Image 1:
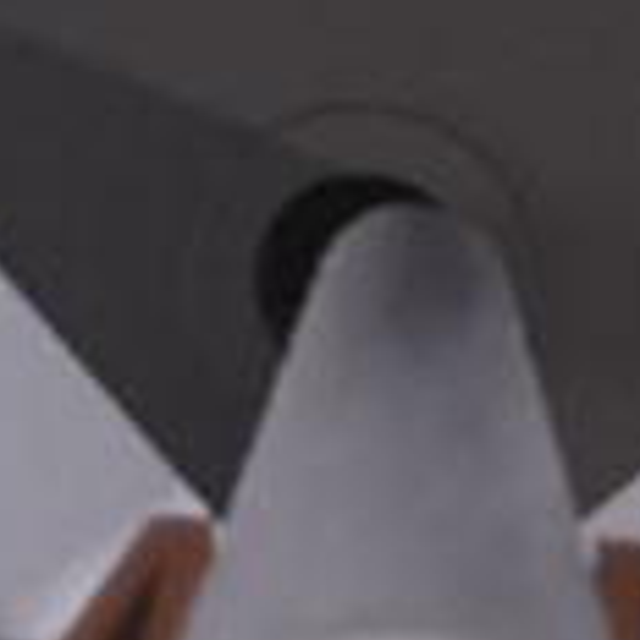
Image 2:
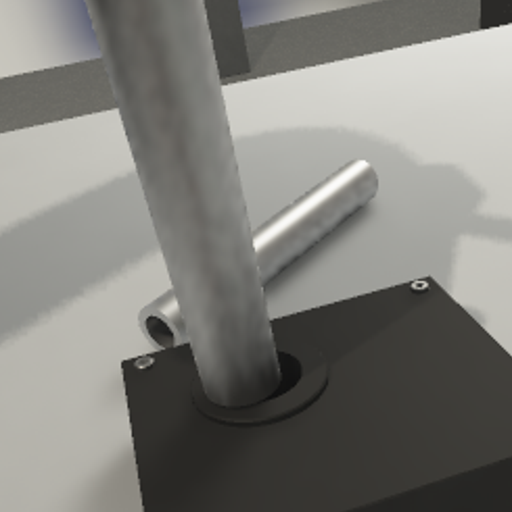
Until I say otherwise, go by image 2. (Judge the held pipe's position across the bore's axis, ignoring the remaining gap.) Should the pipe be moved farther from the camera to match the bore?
Yes
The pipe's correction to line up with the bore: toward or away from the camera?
Away
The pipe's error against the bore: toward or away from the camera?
Toward
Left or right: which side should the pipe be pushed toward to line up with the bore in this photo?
right
